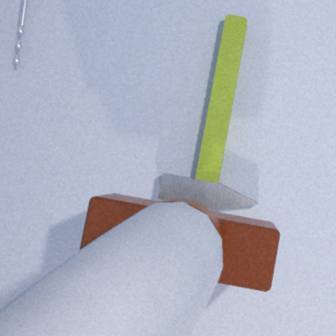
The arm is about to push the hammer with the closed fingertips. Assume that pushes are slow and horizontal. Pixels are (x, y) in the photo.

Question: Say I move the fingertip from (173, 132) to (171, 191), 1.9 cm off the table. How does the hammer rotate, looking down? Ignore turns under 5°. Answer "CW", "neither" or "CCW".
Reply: CCW
